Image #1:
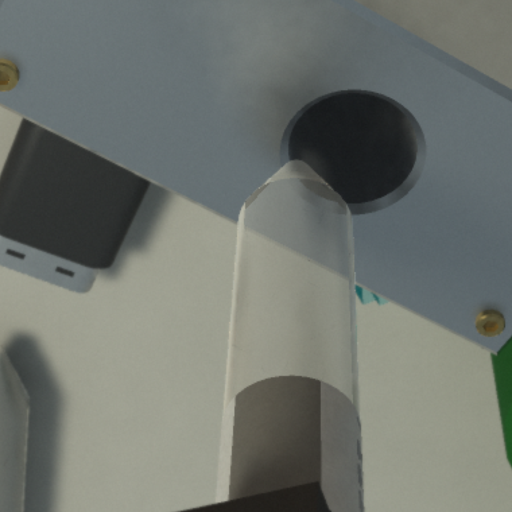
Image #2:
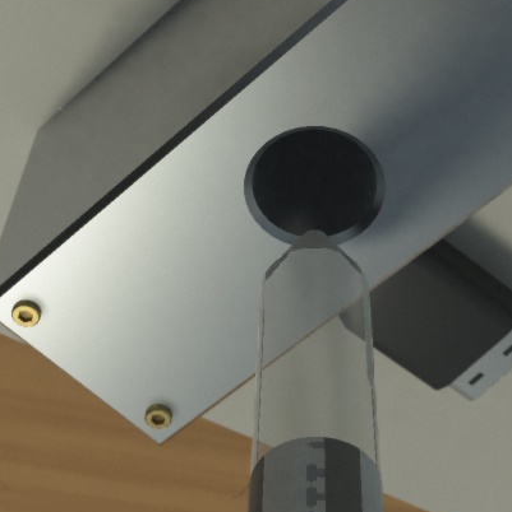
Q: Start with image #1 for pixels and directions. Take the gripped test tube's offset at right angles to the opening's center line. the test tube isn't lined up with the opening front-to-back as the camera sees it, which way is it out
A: back, away from the camera
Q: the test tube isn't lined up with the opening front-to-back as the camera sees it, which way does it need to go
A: forward, toward the camera
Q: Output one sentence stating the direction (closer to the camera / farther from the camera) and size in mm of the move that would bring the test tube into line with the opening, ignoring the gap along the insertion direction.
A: Move it 2.1 mm closer to the camera.
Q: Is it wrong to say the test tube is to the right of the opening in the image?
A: Yes
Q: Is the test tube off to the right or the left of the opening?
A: It's off to the left.
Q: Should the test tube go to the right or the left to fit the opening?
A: It should go to the right.
